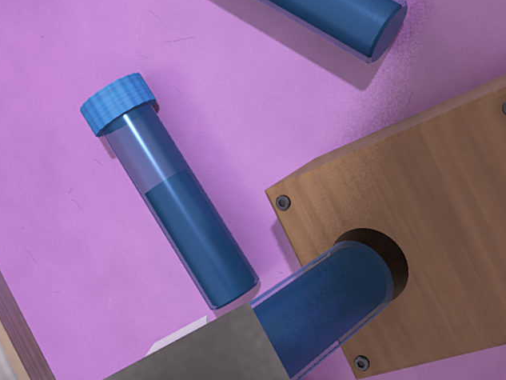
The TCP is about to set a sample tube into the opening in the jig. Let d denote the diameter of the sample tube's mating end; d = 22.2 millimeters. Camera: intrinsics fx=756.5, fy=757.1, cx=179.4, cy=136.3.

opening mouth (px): [368, 266]
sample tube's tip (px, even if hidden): [359, 275]
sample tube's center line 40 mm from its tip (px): [276, 338]
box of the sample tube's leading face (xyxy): [330, 243, 391, 308]
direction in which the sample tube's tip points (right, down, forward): [0.68, -0.27, 0.68]
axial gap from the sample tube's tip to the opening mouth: 7 mm
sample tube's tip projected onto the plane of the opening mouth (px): [367, 266]
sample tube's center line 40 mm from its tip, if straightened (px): [307, 336]

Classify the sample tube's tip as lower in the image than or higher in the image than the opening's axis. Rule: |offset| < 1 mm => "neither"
neither

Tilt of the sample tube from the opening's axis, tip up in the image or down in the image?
up

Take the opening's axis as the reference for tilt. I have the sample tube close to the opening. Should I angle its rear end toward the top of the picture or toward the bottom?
Top

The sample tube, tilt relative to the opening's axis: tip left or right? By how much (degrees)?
right, 12.2 degrees
